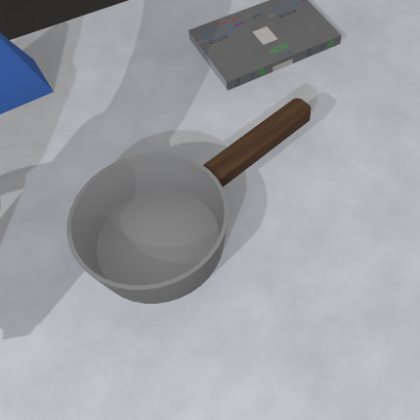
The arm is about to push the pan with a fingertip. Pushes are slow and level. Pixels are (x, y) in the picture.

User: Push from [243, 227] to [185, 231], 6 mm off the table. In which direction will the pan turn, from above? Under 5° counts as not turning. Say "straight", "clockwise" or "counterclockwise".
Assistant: straight
